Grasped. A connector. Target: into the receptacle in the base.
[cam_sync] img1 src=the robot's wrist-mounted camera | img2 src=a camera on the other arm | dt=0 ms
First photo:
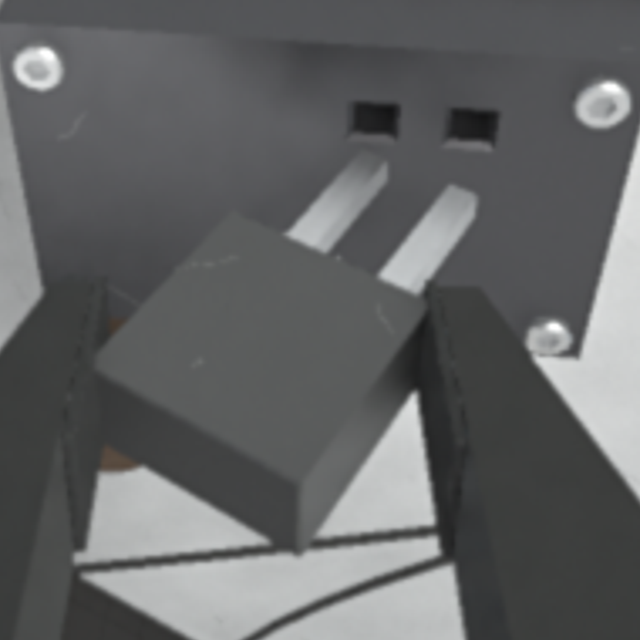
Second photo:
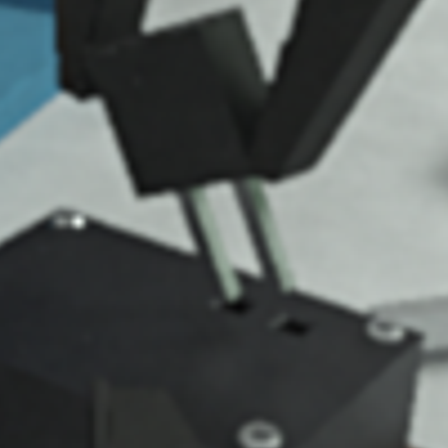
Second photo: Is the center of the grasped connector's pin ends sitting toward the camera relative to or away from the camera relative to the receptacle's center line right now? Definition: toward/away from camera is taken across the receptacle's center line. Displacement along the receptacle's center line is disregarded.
toward
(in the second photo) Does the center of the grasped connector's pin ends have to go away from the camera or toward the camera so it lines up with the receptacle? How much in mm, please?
away, 4 mm
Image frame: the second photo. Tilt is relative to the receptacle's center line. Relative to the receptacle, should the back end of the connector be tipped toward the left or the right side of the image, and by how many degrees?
Toward the right side, 23 degrees
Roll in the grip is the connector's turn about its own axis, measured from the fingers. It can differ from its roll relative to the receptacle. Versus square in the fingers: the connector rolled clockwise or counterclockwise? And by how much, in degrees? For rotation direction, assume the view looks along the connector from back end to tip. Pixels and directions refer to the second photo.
counterclockwise, 1°
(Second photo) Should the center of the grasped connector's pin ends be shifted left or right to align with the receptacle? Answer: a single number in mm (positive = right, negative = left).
+2
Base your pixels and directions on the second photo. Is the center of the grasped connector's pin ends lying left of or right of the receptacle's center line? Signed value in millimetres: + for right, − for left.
-2
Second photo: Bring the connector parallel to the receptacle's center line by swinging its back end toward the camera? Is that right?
yes
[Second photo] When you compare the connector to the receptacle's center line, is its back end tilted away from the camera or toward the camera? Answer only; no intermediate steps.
away
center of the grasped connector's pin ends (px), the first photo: (417,182)
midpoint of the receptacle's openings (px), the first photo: (421,125)
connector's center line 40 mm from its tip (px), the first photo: (235,407)
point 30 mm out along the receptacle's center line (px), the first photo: (416,305)
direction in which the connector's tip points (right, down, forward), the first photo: [0.56, -0.57, 0.61]
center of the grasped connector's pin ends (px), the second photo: (254,293)
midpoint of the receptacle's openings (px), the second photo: (264,313)
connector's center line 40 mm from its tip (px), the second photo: (177,74)
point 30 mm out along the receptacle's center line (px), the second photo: (277,157)
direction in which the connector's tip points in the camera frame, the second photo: [0.35, 0.92, 0.16]
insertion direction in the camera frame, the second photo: [0.00, 0.89, 0.45]
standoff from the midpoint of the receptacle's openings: 6 mm
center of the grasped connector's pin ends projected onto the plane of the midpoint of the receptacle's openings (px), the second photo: (251,322)
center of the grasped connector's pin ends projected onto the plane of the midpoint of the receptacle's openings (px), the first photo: (418,151)
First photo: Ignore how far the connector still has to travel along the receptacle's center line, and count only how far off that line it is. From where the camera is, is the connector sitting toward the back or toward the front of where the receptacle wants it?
back
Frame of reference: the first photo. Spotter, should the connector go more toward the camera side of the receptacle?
Yes
